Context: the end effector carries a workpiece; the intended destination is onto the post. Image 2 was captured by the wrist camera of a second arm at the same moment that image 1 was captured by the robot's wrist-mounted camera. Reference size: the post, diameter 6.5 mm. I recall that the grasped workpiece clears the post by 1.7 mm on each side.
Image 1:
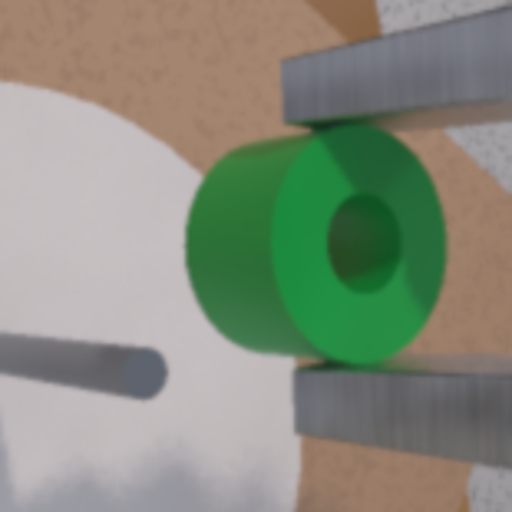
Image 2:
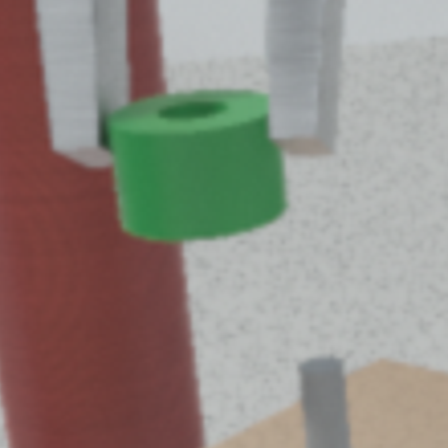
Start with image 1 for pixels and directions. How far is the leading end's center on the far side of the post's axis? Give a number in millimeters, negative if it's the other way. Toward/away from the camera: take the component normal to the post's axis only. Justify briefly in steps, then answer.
Image 1: leading end at (272, 247), post at (145, 373)
Image 2: leading end at (205, 215), post at (320, 364)
Let g be the gap along the axis, d the offset away from image 1's camera, and s the offset downward in image 1
s ≈ -15.2 mm
In image 1 it looks 11.4 mm out along the axis: 0.52 g + 0.85 d + 0.1 s = 11.4
In image 2 it looks 21.9 mm out along the axis: 0.93 g + 0.35 d - 0.1 s = 21.9
Solving: g = 21.0 mm, d = 2.3 mm
=> 2.3
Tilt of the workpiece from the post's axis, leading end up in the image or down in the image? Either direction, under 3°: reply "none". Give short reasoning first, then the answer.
Leading end at (272, 247)
10 mm back along its center line: (333, 244)
If it were straight, that would be at (333, 244)
The difference has a component of 0.0 px down in the image
At about 9.92 px/mm, that's 0.0 / 9.92 = 0.0 mm
Its rear end leans asin(0.0 / 10) = 0° that way
=> none
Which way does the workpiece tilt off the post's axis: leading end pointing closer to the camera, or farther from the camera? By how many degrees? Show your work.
Leading end at (272, 247)
10 mm back along its center line: (333, 244)
If it were straight, that would be at (333, 244)
The difference has a component of 0.0 px closer to the camera
At about 7.51 px/mm, that's 0.0 / 7.51 = 0.0 mm
Its rear end leans asin(0.0 / 10) = 0° that way
=> 0°
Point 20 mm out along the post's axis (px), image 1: (243, 388)
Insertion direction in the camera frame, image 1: [-0.59, 0.03, 0.81]
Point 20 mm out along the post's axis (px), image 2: (307, 226)
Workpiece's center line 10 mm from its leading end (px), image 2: (196, 144)
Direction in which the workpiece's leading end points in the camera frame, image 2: [0.08, 0.88, 0.47]
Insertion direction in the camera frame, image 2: [0.08, 0.88, 0.47]
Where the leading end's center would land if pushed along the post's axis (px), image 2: (222, 357)
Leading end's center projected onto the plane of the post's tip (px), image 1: (168, 250)
